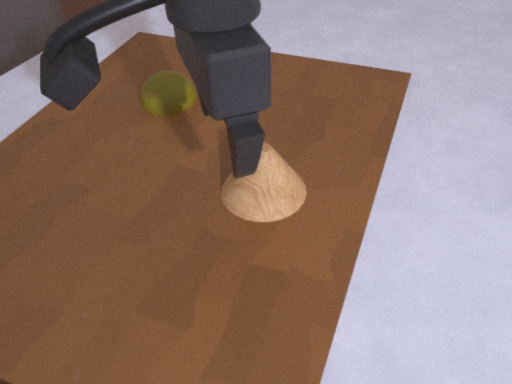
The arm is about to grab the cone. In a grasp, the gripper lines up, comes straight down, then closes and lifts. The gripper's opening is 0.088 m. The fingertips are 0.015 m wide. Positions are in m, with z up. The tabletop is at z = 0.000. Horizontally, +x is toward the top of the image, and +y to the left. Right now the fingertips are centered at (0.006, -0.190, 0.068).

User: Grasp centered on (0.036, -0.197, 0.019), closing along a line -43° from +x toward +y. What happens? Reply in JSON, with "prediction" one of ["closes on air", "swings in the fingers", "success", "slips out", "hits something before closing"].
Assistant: {"prediction": "slips out"}
